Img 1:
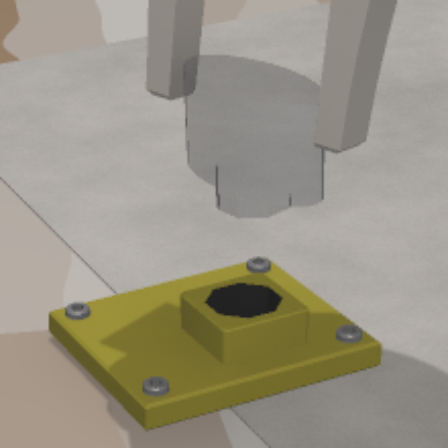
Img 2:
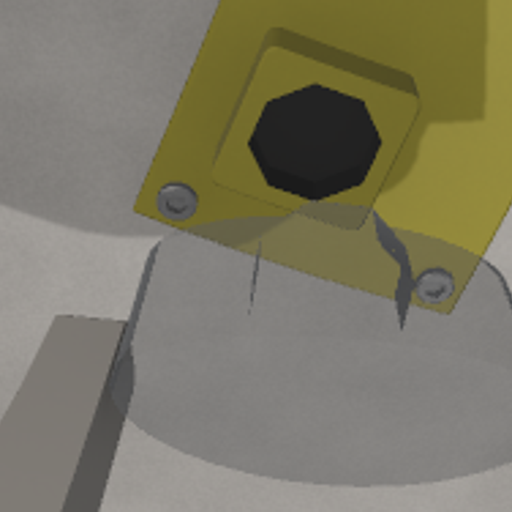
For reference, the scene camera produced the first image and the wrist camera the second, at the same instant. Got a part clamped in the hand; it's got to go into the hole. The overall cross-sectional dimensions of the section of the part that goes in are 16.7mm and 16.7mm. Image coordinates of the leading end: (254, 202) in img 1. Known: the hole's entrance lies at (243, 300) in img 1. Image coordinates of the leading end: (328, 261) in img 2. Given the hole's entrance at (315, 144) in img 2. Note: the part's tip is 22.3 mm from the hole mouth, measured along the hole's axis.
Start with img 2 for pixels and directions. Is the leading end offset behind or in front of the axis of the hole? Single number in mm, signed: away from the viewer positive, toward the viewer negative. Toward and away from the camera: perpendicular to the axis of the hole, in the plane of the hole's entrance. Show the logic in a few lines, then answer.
Img 2: leading end at (328, 261), hole at (315, 144)
Img 1: leading end at (254, 202), hole at (243, 300)
Let g be the gap along the axis, d the offset away from img 2's camera, and s the offset to the right in img 2
s ≈ 1.2 mm
In img 2 it looks 14.2 mm out along the axis: 0.43 g + 0.9 d - 0.01 s = 14.2
In img 1 it looks 22.1 mm out along the axis: 0.89 g + 0.37 d + 0.27 s = 22.1
Solving: g = 22.3 mm, d = 5.1 mm
=> 5.1
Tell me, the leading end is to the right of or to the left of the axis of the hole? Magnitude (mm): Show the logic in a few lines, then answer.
Leading end at (328, 261), hole at (315, 144)
Gap along the axis ≈ 22.3 mm
Pushed straight in, it lands at (325, 177)
Its miss has a component of 8.9 px to the right
Scale that way ≈ 7.38 px/mm
Offset = 8.9 / 7.38 = 1.2 mm
=> Right, 1.2 mm
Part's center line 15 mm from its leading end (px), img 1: (253, 141)
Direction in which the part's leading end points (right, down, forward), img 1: [0.10, 0.82, 0.56]
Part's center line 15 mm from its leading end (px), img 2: (333, 331)
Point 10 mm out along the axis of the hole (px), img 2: (315, 177)
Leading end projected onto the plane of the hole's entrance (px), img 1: (252, 290)
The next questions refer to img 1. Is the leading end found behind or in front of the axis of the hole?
Behind
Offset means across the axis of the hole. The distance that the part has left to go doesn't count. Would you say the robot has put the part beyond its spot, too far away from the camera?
Yes
